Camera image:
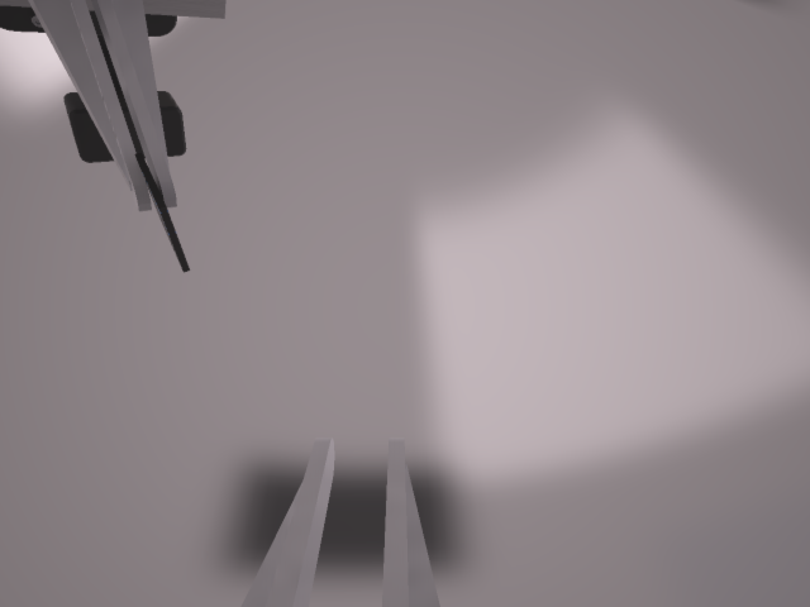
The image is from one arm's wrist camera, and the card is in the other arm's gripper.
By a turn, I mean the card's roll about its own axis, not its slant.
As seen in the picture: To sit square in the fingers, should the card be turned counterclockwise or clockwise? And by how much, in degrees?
9° clockwise
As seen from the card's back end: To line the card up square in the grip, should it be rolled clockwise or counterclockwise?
Counterclockwise
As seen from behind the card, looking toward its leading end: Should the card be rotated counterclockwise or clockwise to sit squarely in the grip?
Counterclockwise
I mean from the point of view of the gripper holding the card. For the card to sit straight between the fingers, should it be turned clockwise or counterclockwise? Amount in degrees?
9° counterclockwise
